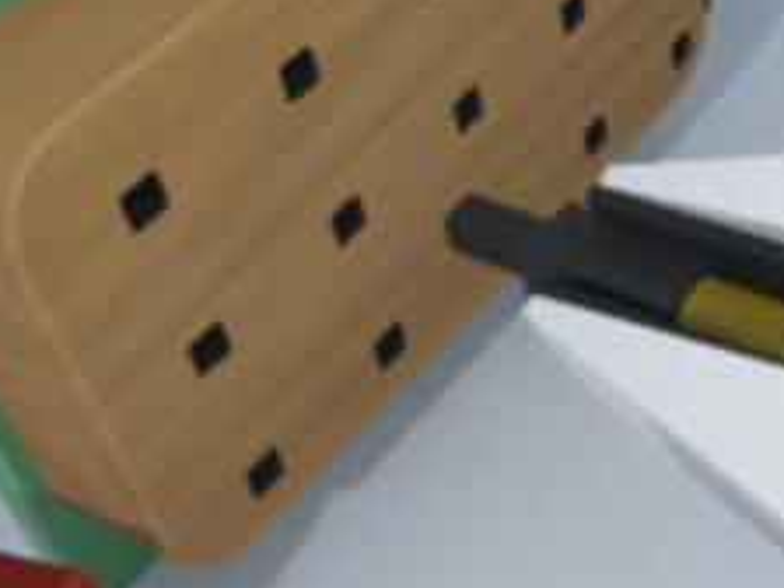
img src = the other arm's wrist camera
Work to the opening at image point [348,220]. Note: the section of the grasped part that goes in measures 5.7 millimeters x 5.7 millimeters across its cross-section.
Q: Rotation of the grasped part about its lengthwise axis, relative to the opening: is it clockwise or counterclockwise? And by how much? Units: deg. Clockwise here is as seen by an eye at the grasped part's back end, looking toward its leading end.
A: Can't tell exactly from this view: probably between 4° clockwise and 26° counterclockwise. A closer look or another angle would help.

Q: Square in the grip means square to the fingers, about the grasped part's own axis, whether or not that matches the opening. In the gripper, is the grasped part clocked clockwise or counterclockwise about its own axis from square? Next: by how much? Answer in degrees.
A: Unclear from this view: probably between 24° clockwise and 7° counterclockwise. A closer look or another angle would help.

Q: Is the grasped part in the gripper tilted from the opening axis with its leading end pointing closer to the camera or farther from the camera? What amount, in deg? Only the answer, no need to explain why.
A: 0°

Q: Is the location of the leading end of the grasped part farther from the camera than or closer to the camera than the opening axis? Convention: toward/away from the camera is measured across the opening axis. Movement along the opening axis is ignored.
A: Closer

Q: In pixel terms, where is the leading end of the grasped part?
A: (460, 221)

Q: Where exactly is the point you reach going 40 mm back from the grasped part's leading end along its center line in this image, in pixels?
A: (750, 329)

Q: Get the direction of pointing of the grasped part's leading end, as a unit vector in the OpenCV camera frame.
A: [-0.87, -0.31, 0.38]

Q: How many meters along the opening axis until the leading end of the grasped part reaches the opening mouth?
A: 0.0263 m

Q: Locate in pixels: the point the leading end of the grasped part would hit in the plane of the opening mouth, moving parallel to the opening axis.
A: (294, 158)

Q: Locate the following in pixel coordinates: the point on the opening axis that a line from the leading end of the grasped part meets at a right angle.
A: (506, 282)

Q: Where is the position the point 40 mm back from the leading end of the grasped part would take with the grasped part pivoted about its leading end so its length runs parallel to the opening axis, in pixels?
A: (749, 330)

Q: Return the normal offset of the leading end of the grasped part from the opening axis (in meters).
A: 0.0154 m

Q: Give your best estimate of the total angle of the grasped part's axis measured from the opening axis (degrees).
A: 0°
